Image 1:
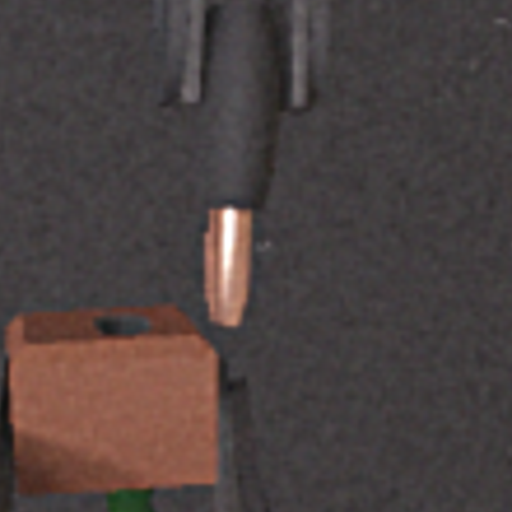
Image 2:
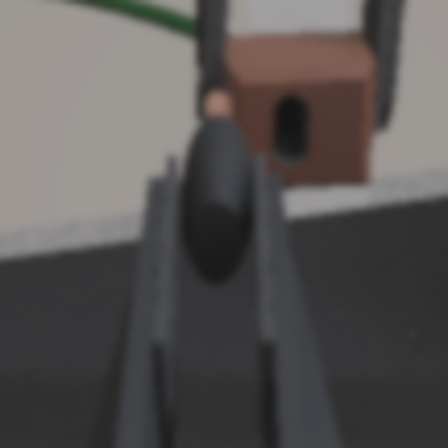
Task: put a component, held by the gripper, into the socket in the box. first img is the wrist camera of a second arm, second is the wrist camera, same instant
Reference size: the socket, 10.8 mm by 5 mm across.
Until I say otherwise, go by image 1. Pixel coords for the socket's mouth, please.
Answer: (121, 324)
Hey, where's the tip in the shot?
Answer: (225, 321)
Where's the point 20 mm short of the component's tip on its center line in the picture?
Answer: (233, 137)
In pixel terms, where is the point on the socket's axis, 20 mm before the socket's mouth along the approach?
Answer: (114, 143)
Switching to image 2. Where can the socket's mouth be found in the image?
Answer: (291, 130)
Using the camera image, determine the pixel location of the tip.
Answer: (218, 110)
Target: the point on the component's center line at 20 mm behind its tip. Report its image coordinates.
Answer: (217, 183)
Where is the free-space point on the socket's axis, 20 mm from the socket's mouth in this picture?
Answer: (311, 192)
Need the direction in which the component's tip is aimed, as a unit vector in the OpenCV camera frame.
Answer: [-0.03, -0.54, 0.84]
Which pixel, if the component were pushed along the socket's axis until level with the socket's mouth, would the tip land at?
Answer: (218, 109)
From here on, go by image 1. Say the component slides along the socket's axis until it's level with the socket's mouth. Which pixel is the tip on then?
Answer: (225, 325)
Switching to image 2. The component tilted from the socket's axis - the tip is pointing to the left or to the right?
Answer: Right
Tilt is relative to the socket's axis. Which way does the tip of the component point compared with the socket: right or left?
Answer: Right
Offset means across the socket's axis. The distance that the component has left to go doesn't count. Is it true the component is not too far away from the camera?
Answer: Yes
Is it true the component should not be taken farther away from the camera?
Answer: No
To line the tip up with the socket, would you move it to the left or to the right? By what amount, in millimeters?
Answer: 10 mm right
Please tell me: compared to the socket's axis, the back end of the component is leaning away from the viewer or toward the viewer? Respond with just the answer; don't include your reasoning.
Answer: Away
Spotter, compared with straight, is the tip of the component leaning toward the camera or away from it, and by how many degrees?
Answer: Toward the camera, 4°
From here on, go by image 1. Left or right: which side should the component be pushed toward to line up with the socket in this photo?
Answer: left
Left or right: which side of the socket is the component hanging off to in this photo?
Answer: right
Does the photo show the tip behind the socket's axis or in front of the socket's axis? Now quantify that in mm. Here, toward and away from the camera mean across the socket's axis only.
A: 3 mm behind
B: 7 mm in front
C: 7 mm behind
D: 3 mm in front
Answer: D
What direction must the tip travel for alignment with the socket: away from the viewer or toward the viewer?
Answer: Away
